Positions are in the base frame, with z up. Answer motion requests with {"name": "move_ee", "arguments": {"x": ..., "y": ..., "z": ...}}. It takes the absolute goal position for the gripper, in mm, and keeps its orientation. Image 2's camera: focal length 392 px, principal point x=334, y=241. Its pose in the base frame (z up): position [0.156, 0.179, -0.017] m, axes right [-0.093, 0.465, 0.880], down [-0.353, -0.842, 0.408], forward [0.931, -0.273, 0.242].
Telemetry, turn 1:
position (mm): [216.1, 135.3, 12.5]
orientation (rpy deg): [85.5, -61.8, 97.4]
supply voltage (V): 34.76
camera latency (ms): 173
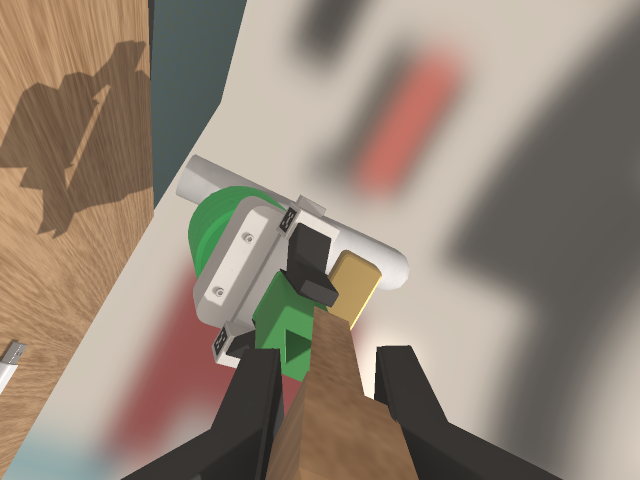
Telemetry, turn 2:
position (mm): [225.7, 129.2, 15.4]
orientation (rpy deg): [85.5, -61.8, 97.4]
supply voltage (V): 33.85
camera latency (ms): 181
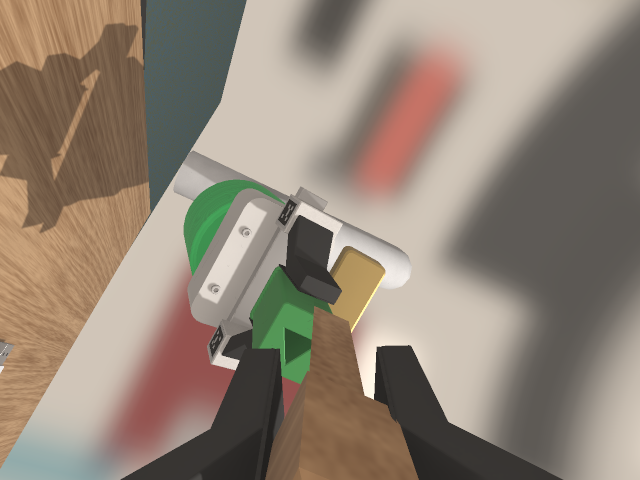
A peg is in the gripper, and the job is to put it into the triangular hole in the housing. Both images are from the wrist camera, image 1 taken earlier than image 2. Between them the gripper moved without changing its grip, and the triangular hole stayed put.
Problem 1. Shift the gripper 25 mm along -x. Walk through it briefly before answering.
Now at [225.7, 129.2, 15.4]
Move by [-25.0, 0.0, 0.0]
x: 225.7 - 25.0 = 200.7
y: 129.2 + 0.0 = 129.2
z: 15.4 + 0.0 = 15.4
=> {"name": "move_ee", "arguments": {"x": 200.7, "y": 129.2, "z": 15.4}}
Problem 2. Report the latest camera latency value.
181 ms
